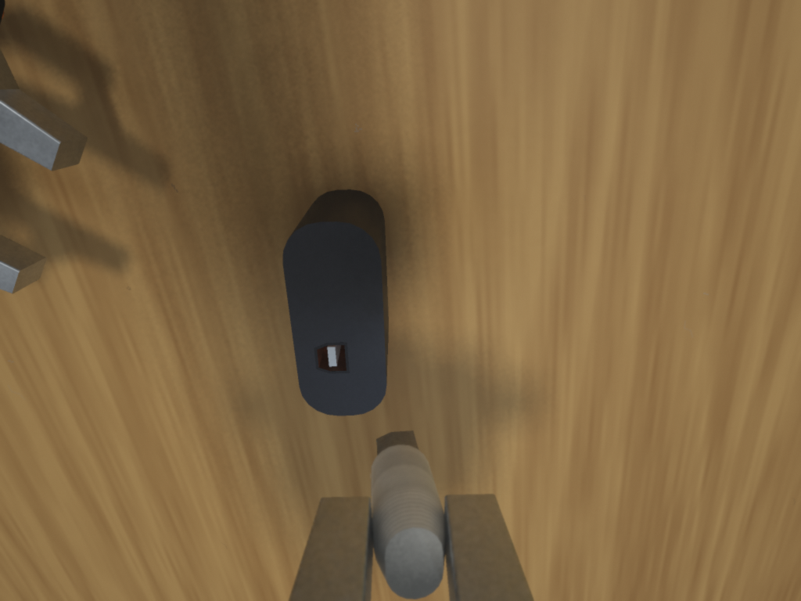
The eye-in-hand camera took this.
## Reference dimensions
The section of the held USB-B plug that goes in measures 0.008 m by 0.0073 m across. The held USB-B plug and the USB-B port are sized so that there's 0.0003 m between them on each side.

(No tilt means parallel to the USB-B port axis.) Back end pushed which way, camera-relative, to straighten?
Away from the camera.
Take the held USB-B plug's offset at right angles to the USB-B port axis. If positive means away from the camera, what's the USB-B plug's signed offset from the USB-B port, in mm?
-8.0 mm
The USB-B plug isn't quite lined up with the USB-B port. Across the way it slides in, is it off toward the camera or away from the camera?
toward
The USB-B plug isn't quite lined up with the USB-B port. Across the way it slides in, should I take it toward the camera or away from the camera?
away
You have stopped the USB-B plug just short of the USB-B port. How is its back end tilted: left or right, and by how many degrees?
Right, 2°
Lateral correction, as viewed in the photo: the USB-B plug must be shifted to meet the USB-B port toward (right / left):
Left
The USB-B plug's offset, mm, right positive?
17.3 mm
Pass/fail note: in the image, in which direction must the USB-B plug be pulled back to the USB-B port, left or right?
Left
